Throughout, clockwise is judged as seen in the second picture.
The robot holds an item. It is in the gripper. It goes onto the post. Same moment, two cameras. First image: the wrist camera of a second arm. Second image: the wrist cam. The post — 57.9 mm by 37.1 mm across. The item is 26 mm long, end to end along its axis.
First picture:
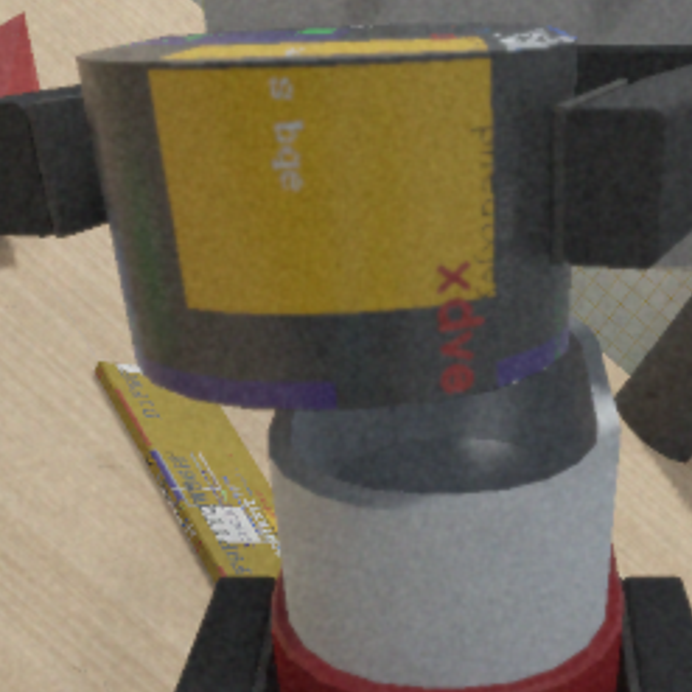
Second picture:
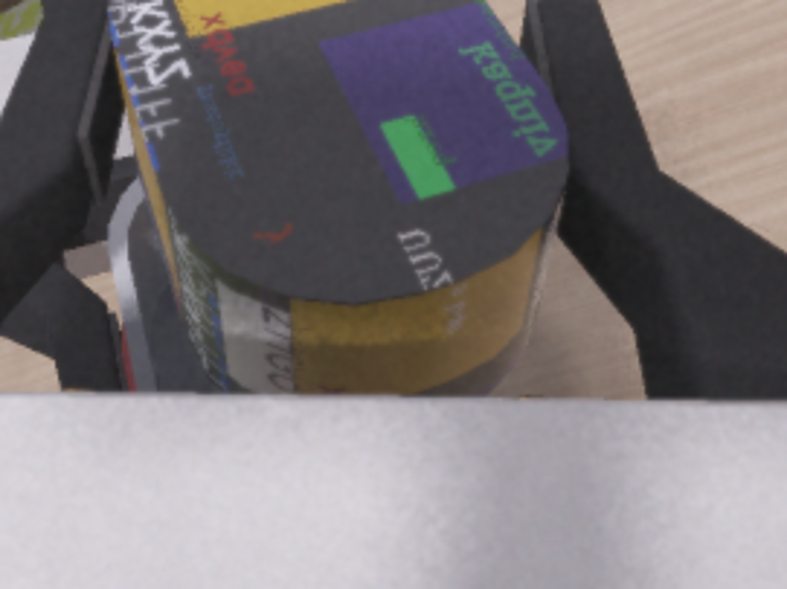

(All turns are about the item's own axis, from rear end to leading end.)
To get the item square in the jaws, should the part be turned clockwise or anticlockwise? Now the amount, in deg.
Clockwise, 21°
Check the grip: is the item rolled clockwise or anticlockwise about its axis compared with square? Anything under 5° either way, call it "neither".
Anticlockwise
